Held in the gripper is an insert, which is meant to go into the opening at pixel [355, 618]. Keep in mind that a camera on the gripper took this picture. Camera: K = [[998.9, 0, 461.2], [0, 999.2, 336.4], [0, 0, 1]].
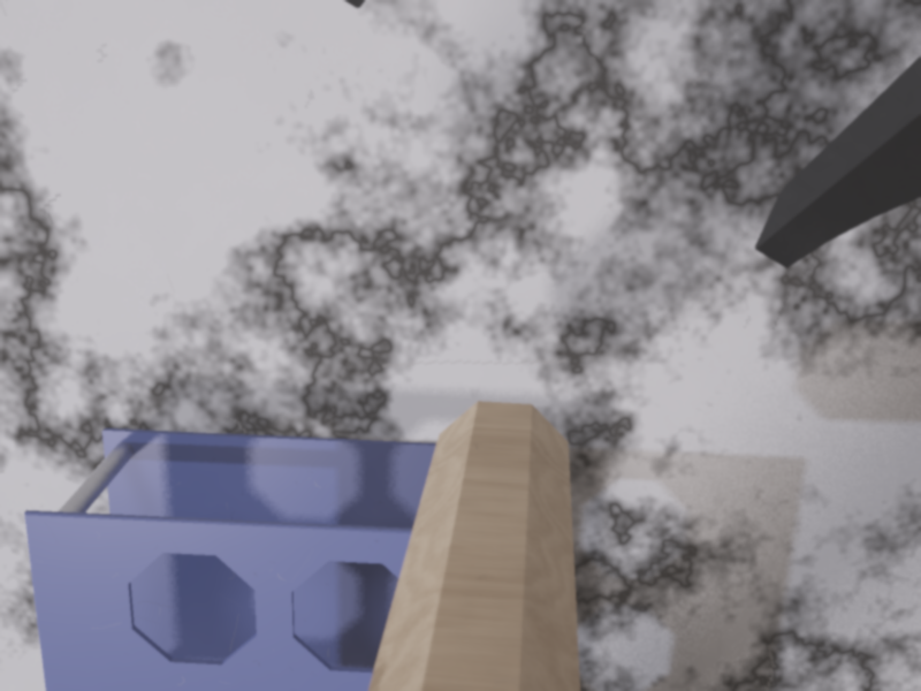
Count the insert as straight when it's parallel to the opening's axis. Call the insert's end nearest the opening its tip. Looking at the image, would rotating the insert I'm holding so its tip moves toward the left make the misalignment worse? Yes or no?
No
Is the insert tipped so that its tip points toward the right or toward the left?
Its tip points toward the right.
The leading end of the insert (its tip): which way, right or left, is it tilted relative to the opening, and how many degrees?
Right, 3°
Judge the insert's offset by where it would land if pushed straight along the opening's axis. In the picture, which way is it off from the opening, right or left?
right
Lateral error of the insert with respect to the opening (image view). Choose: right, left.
Right
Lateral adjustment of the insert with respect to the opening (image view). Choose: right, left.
Left
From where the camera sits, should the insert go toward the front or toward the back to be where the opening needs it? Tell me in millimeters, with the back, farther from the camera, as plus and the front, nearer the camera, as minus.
+48.4 mm
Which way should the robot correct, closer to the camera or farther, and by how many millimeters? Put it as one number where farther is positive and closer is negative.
+48.4 mm
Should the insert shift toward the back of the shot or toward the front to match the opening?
Toward the back
